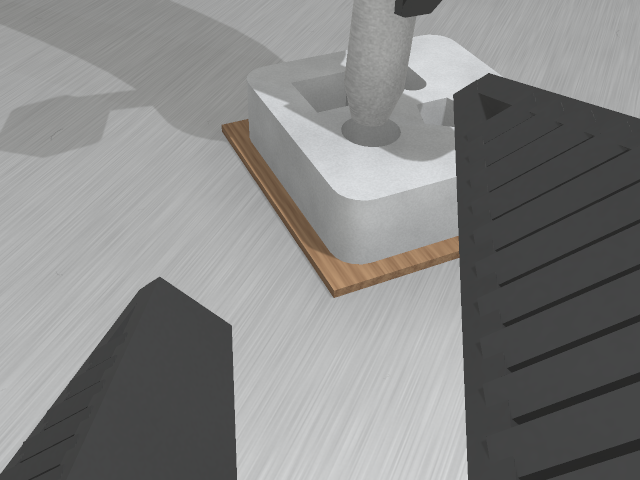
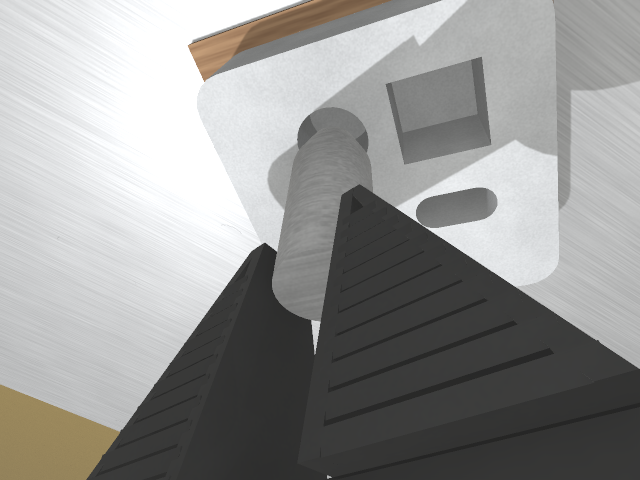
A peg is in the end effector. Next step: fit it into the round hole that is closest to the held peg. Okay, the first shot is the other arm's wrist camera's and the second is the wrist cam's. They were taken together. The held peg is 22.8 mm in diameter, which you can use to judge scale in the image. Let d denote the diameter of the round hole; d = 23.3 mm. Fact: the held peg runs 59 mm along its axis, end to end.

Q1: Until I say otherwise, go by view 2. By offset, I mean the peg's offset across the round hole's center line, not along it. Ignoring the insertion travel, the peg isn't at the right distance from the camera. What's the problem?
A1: It's too close to the camera.

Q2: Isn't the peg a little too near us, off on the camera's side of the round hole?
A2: Yes

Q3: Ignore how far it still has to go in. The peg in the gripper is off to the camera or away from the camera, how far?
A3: To the camera, 1.0 mm.

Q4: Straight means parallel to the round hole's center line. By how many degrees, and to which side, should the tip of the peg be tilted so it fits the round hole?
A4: 6° to the right

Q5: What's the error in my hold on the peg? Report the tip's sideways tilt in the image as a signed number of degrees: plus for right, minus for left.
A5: -6°

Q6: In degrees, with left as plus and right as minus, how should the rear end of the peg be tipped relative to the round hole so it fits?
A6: +6°

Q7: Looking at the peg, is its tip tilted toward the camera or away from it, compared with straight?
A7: toward
